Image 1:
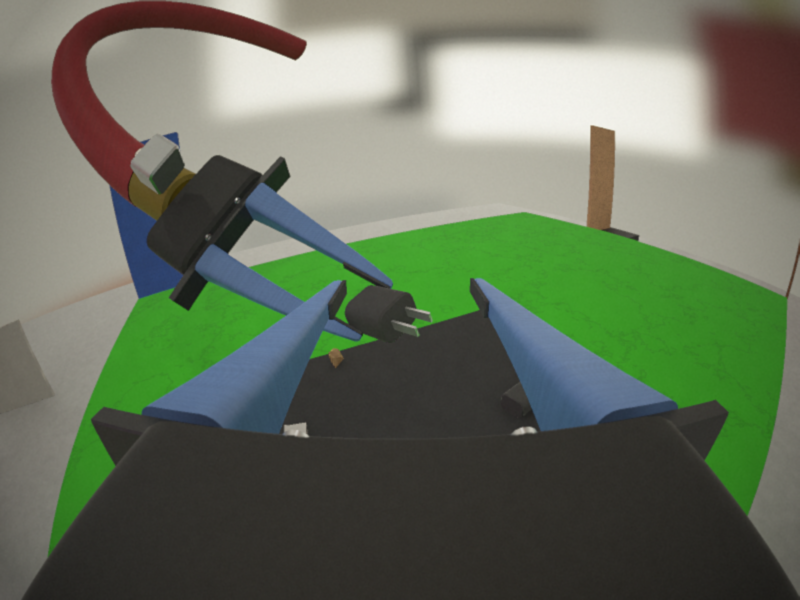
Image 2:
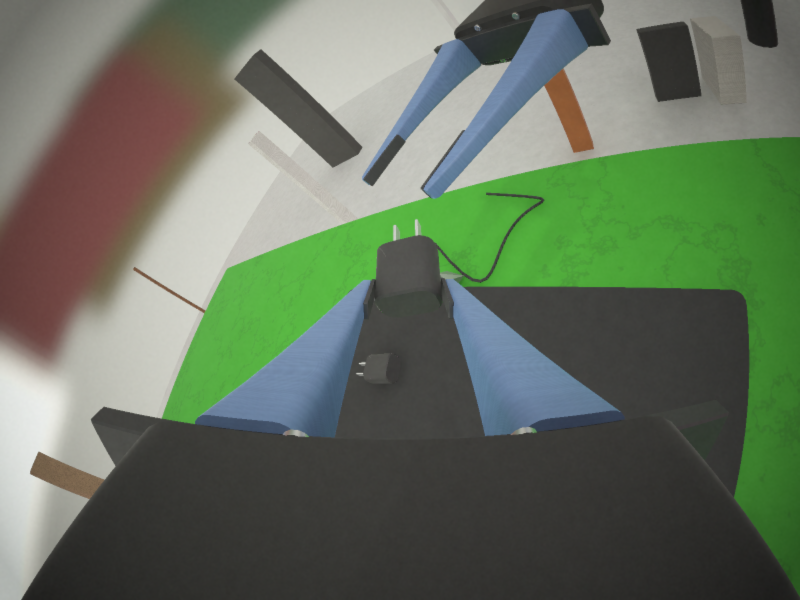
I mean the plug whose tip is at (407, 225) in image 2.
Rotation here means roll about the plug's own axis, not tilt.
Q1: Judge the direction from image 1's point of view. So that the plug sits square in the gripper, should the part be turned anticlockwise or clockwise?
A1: anticlockwise
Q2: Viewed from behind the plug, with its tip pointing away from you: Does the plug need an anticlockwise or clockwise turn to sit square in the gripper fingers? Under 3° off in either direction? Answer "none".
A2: clockwise
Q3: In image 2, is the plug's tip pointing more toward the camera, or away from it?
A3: away
